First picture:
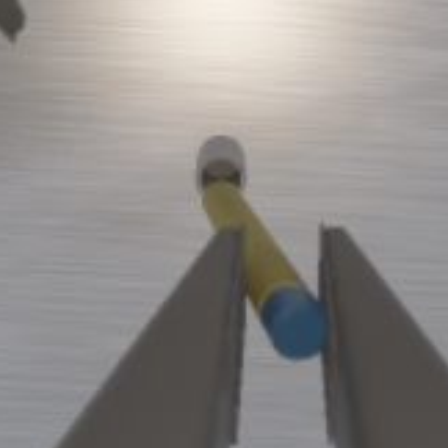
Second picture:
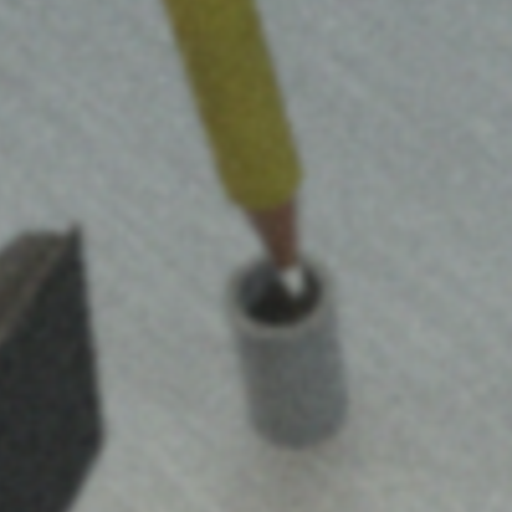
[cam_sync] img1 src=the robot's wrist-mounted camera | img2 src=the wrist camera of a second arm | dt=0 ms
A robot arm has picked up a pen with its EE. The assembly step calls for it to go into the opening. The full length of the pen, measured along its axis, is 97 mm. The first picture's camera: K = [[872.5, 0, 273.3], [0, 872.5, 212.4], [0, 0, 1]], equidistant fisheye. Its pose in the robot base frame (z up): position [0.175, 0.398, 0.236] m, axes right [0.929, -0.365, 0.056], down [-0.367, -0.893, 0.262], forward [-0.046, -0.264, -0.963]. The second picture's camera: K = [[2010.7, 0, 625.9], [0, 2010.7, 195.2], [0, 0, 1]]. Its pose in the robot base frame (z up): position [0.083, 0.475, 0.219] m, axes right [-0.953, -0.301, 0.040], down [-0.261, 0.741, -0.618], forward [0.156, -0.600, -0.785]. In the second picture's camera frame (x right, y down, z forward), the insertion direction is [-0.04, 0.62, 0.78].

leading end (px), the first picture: (210, 182)
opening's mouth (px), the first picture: (220, 178)
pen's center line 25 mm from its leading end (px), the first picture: (225, 208)
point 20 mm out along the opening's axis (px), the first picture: (220, 198)
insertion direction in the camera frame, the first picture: [-0.06, -0.26, 0.96]
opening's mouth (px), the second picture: (279, 292)
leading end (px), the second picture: (295, 290)
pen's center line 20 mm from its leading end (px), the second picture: (260, 171)
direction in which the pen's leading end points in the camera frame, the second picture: [0.08, 0.69, 0.72]
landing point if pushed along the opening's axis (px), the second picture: (297, 302)
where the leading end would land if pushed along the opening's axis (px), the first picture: (210, 180)
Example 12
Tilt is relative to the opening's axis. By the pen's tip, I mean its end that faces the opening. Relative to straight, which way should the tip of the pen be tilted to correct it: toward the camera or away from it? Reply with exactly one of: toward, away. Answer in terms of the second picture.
away
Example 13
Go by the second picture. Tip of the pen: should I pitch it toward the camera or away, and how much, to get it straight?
Away, 7°
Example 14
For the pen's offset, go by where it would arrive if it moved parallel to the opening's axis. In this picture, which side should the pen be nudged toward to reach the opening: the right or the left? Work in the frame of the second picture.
It should be nudged toward the left.
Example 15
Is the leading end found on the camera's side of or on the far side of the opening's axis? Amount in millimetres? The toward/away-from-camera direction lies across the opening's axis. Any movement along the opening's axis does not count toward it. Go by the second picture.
1.8 mm to the camera's side
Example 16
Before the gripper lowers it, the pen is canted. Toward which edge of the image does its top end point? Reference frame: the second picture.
Left
